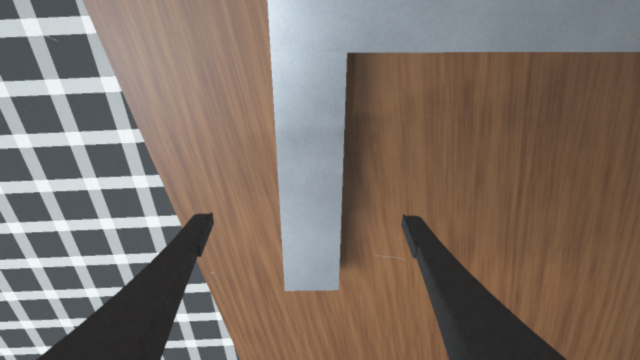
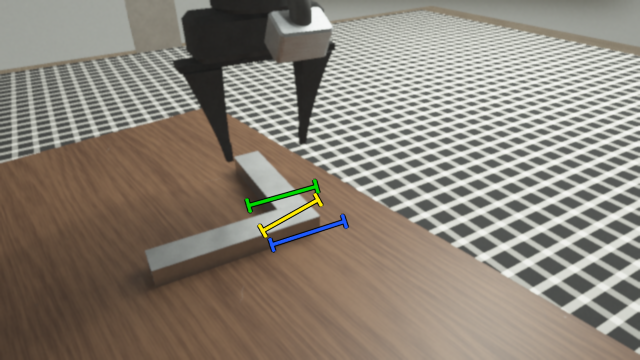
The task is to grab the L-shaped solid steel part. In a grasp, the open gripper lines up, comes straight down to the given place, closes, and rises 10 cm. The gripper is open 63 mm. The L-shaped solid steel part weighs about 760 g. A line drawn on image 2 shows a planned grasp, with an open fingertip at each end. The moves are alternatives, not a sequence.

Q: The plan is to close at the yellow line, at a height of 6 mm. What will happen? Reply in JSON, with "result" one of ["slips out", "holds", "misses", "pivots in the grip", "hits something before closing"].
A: {"result": "hits something before closing"}

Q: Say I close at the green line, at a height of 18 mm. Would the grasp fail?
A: Yes
